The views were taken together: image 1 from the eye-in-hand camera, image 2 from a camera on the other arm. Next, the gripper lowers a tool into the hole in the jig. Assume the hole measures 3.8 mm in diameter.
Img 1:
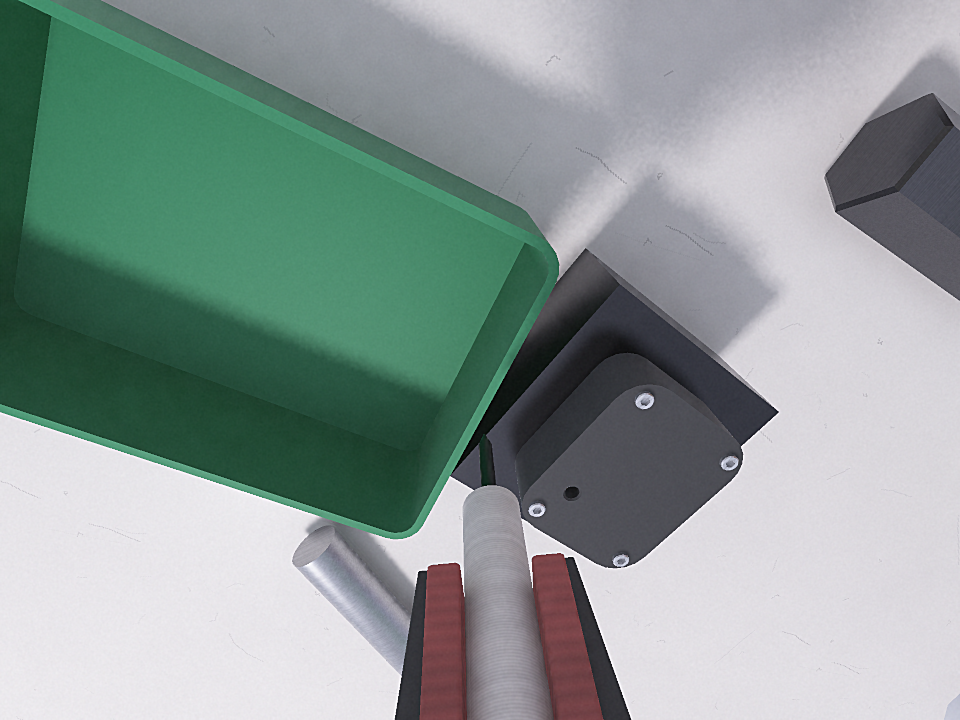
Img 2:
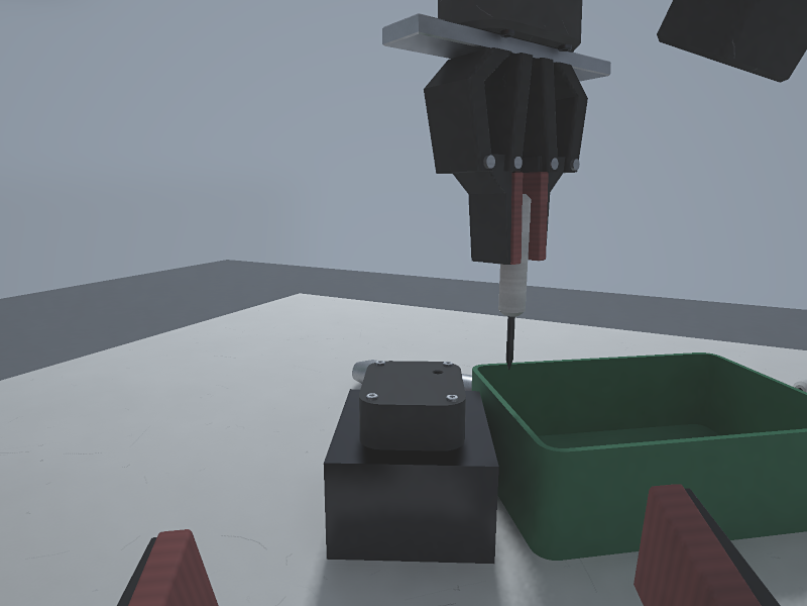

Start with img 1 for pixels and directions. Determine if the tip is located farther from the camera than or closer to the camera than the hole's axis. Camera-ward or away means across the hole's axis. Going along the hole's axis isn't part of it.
closer
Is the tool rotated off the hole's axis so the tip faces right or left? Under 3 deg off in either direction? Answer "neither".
neither
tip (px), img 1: (484, 434)
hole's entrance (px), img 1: (572, 493)
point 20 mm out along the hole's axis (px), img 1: (590, 551)
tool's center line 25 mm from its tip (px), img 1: (490, 504)
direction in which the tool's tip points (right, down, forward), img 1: [-0.04, -0.42, 0.91]
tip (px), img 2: (509, 369)
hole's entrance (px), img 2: (437, 372)
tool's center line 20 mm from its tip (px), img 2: (511, 324)
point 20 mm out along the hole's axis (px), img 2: (438, 327)
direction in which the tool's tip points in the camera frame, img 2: [0.00, 0.98, 0.22]
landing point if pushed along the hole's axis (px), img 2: (508, 374)
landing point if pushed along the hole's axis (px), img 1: (483, 429)
